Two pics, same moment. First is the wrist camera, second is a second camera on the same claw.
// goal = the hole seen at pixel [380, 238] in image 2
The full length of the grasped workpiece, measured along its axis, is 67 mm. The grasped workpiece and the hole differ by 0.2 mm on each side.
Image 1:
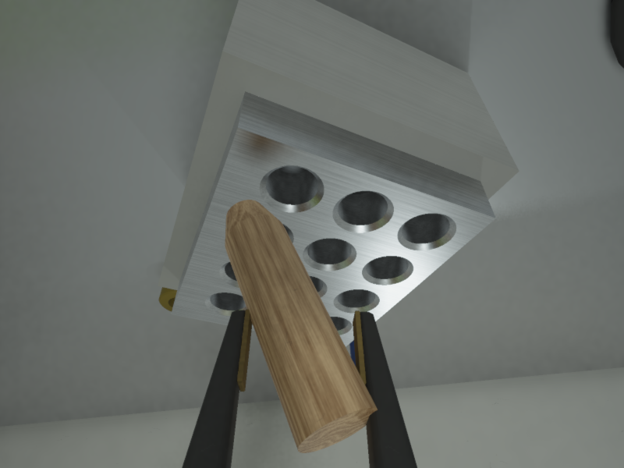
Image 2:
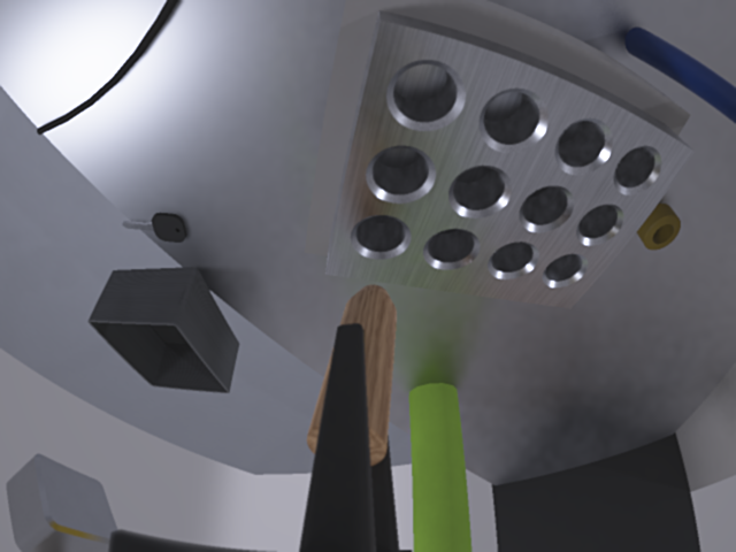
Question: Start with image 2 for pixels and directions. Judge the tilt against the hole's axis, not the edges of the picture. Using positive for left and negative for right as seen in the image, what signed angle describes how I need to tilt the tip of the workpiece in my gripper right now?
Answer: 5°

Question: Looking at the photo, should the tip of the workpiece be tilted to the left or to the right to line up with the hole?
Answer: To the left.

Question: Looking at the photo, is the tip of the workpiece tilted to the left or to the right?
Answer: To the right.

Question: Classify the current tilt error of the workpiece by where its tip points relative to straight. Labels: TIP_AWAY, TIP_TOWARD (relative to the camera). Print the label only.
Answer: TIP_AWAY

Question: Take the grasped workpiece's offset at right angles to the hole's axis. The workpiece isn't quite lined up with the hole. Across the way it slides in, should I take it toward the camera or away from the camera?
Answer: toward

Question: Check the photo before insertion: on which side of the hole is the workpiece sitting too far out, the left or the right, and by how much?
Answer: The left, 3.1 mm

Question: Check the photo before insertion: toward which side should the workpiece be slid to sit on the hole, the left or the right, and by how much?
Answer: The right, 3.1 mm
